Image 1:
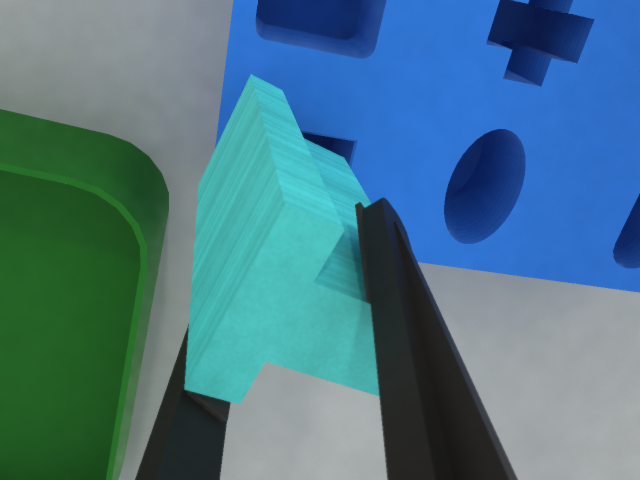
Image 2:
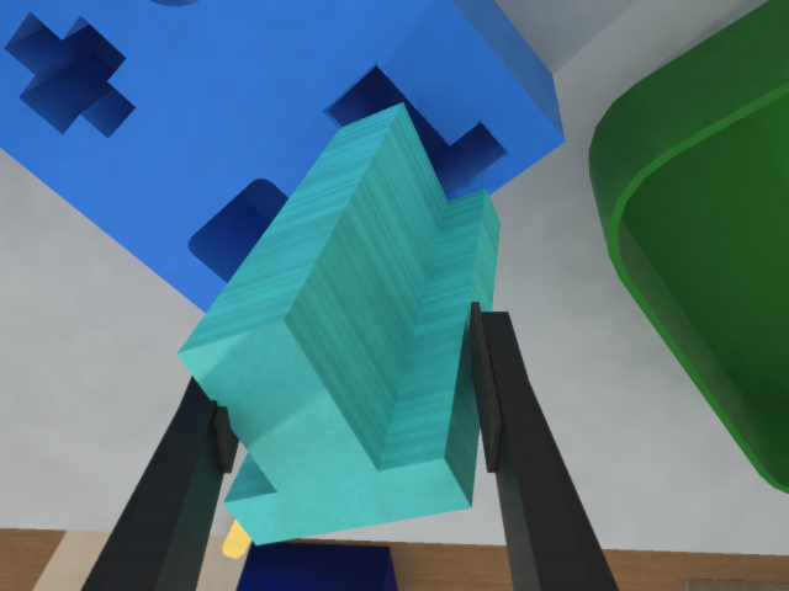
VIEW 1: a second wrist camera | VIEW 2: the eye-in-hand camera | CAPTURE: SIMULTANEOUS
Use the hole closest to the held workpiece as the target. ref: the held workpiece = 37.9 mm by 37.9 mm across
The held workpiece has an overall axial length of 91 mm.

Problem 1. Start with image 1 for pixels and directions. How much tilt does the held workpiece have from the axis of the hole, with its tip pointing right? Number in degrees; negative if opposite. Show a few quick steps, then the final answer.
Tip at x=279, y=156
50 mm back along its center line: x=300, y=228
If it were straight, that would be at x=284, y=226
The difference has a component of 16.5 px right
At about 4.26 px/mm, that's 16.5 / 4.26 = 3.9 mm
Its tail end leans asin(3.9 / 50) = 4° that way, so its tip points left
So: -4
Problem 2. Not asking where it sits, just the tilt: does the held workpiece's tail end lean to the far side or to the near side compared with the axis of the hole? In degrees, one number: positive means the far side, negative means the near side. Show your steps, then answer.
If it were straight, the held workpiece would be seen about 19° from end-on
It's seen about 21° from end-on
Its tail end leans 21 - 19 = 2° to the far side, so its tip points to the near side
So: 2
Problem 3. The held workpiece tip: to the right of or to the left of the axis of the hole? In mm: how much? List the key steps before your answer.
Tip at x=279, y=156, hole at x=293, y=157
Gap along the axis ≈ 10.0 mm
Pushed straight in, it lands at x=278, y=146
Its miss has a component of 13.2 px left
Scale that way ≈ 3.01 px/mm
Offset = 13.2 / 3.01 = 4.4 mm
So: Left, 4.4 mm
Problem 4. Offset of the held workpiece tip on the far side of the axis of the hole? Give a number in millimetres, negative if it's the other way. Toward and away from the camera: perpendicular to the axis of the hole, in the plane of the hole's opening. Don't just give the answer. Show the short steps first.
Image 1: tip at x=279, y=156, hole at x=293, y=157
Image 2: tip at x=403, y=183, hole at x=402, y=144
Let g be the gap along the axis, d the offset away from image 1's camera, and s the offset to the right in image 1
s ≈ -4.4 mm
In image 1 it looks -0.9 mm out along the axis: 0.33 g + 0.94 d + 0.03 s = -0.9
In image 2 it looks 9.1 mm out along the axis: 0.42 g - 0.86 d - 0.28 s = 9.1
Solving: g = 9.9 mm, d = -4.3 mm
So: -4.3
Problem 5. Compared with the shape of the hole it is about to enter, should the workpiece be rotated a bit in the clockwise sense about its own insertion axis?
No
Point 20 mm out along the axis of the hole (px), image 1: x=296, y=179
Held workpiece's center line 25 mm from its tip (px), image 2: x=385, y=228
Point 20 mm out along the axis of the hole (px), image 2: x=393, y=179
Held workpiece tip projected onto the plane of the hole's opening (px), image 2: x=407, y=166
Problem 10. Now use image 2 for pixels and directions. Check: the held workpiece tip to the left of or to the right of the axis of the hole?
Right
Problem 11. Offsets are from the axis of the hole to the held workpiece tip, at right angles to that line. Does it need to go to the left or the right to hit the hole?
left
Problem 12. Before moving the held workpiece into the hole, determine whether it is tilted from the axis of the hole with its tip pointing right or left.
Right
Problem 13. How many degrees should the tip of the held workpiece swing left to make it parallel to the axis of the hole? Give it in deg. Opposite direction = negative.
4
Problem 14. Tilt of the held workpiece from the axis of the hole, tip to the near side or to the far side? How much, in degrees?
Far side, 3 deg
